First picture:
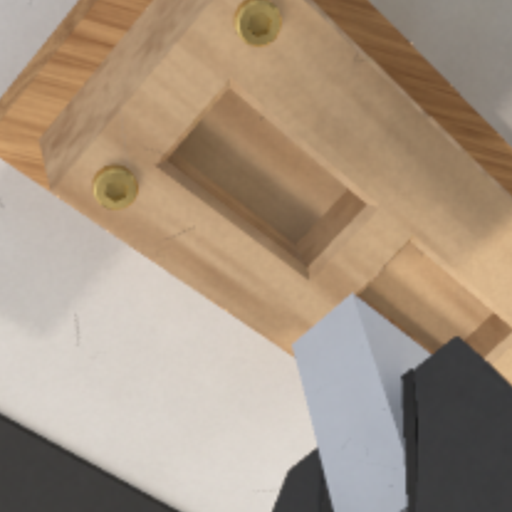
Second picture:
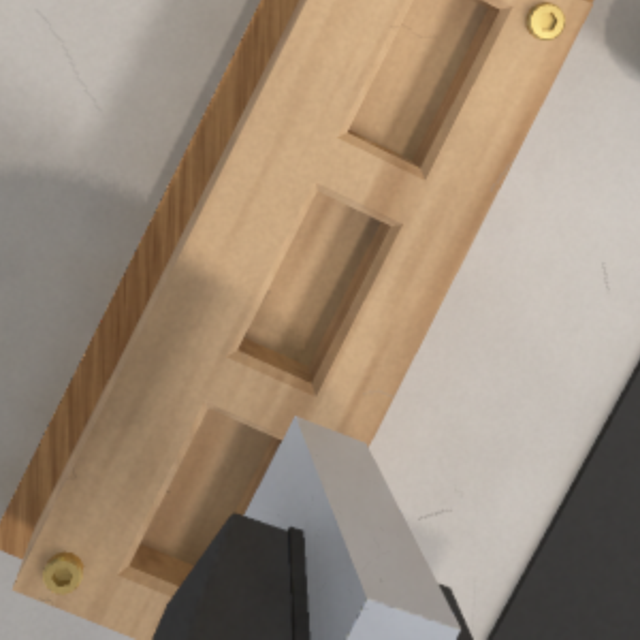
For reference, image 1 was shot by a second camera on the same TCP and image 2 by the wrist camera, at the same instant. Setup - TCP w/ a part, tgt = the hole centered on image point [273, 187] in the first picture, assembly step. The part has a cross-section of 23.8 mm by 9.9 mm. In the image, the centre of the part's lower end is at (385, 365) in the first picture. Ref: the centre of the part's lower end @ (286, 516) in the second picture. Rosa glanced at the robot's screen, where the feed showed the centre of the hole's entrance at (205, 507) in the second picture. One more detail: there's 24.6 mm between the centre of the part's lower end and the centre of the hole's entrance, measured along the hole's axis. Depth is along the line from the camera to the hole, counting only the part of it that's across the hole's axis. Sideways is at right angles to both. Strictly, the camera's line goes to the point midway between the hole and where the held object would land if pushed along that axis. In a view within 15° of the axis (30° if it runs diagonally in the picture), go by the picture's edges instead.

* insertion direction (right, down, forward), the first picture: [-0.31, -0.61, 0.73]
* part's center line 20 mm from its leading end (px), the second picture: (321, 631)
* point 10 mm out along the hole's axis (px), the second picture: (203, 546)
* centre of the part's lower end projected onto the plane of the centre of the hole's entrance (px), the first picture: (329, 268)
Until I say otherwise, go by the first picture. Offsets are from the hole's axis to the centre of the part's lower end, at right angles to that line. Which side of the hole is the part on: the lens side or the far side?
the far side
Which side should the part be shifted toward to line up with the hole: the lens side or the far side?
the lens side
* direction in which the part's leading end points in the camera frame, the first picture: [-0.21, -0.70, 0.68]
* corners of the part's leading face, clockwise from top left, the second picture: (294, 415), (366, 442), (277, 615), (204, 591)
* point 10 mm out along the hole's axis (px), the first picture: (293, 222)
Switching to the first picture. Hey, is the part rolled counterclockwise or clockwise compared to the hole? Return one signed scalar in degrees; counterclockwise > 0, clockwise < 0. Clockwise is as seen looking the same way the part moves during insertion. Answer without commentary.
0
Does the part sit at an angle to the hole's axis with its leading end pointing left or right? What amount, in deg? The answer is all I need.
right, 8 degrees
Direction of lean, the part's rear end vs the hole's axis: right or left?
left
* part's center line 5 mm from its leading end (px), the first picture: (394, 392)
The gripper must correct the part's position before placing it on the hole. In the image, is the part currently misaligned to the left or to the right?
To the right
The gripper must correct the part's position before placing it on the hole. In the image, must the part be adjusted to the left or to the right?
To the left
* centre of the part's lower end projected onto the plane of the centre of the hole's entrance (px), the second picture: (276, 426)
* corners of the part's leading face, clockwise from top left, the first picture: (291, 344), (351, 292), (472, 386), (415, 430)
